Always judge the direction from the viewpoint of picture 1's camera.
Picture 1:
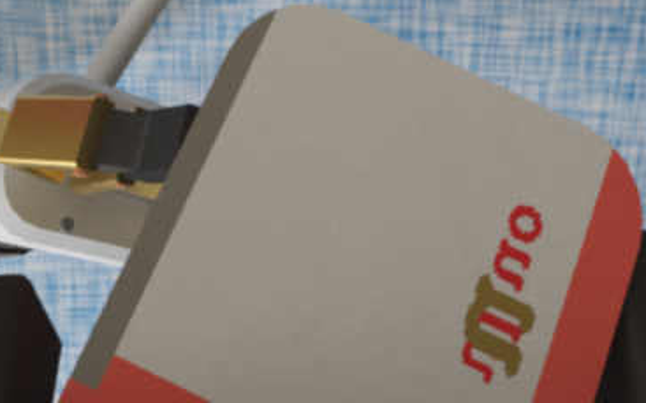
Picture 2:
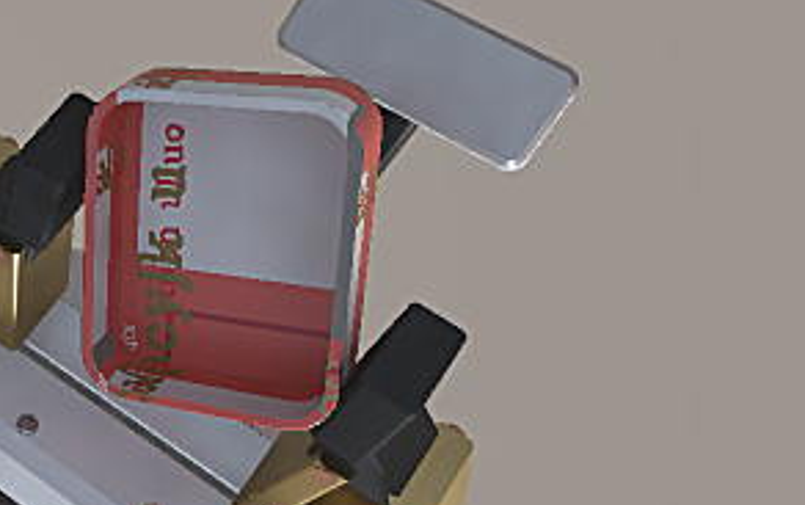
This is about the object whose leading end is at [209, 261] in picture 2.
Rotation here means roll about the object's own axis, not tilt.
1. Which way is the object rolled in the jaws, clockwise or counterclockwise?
clockwise

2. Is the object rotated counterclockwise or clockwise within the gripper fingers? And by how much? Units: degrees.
27.3 degrees clockwise
